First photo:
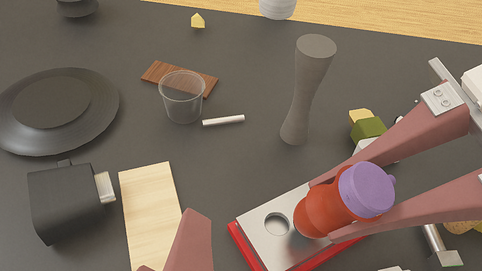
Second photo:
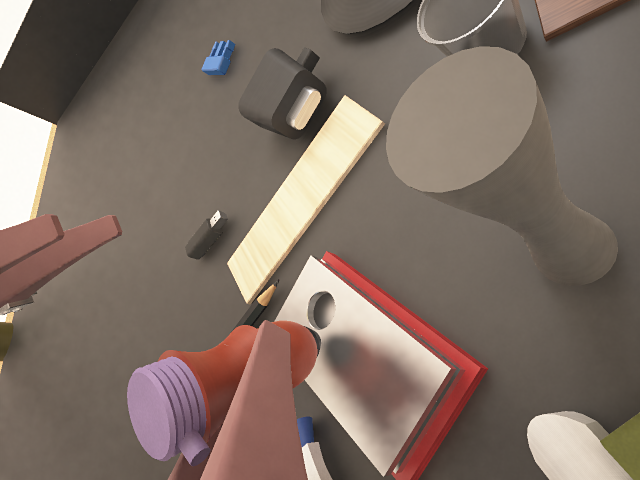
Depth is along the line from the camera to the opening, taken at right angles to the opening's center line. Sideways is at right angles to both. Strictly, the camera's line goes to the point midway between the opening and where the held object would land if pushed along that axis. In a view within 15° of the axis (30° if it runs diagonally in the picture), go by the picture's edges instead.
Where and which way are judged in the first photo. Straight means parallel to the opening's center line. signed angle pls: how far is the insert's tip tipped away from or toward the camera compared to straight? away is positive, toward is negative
+2°

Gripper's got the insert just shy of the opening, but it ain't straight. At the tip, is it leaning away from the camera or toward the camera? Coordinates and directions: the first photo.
Away

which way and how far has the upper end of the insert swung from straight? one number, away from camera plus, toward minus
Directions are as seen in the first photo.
-2°

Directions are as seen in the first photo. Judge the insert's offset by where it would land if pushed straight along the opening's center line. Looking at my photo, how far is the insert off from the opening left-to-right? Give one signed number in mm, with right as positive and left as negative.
+15.0 mm

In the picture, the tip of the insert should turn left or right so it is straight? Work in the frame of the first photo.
right

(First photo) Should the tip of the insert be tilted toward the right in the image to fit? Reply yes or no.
yes

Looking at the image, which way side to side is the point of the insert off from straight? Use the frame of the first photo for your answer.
Left
